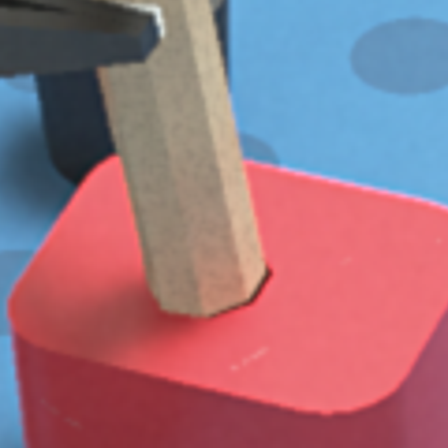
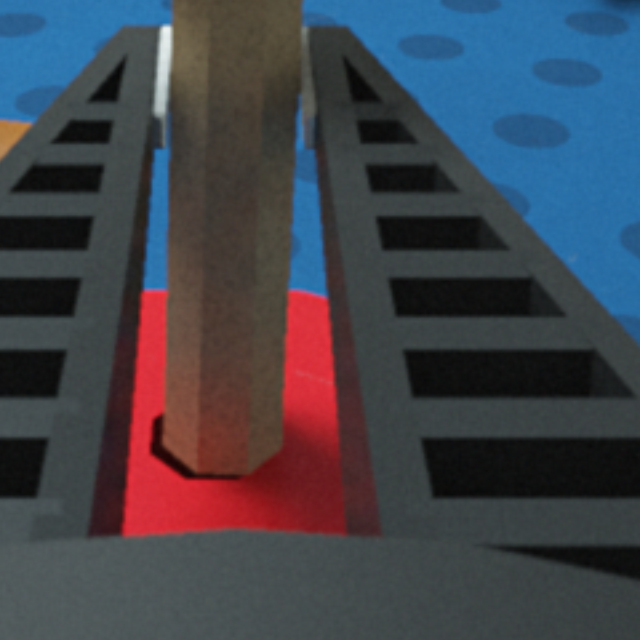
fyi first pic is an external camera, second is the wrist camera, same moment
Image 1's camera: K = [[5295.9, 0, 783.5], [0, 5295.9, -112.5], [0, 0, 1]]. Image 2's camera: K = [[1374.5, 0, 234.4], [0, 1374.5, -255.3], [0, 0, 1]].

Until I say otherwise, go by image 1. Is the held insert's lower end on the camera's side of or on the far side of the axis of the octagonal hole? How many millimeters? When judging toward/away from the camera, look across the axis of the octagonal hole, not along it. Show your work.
Image 1: tip at (206, 277), octagonal hole at (210, 276)
Image 2: tip at (222, 428), octagonal hole at (212, 435)
Let g be the gap along the axis, d the offset away from image 1's camera, and s the offset to the right in image 1
s ≈ -0.4 mm
In image 1 it looks -0.1 mm out along the axis: 0.76 g + 0.65 d = -0.1
In image 2 it looks 0.7 mm out along the axis: 0.8 g - 0.27 d + 0.54 s = 0.7
Solving: g = 0.8 mm, d = -1.1 mm
Final answer: Camera's side, 1.1 mm
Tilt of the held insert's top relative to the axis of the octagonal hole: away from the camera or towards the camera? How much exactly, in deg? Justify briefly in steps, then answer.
Tip at (206, 277)
30 mm back along its center line: (164, 88)
If it were straight, that would be at (189, 87)
The difference has a component of 2.4 px away from the camera
At about 5.26 px/mm, that's 2.4 / 5.26 = 0.5 mm
Its top leans asin(0.5 / 30) = 1° that way, so its tip points towards the camera
Final answer: Away, 1 degree
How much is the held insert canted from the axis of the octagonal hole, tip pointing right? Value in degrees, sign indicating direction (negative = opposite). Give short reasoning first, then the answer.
Tip at (206, 277)
30 mm back along its center line: (164, 88)
If it were straight, that would be at (189, 87)
The difference has a component of 24.2 px left
At about 8.44 px/mm, that's 24.2 / 8.44 = 2.9 mm
Its top leans asin(2.9 / 30) = 6° that way, so its tip points right
Final answer: 6
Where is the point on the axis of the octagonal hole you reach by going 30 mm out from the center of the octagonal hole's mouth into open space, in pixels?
(192, 87)
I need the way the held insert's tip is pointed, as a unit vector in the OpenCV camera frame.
[0.10, 0.80, 0.60]
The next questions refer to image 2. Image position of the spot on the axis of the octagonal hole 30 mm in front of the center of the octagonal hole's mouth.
(211, 197)
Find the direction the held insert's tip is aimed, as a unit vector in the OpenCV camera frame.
[-0.03, 0.96, 0.27]
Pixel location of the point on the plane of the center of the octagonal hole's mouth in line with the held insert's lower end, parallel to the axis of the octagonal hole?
(222, 435)
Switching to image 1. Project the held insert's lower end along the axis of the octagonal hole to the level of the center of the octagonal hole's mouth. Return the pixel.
(207, 282)
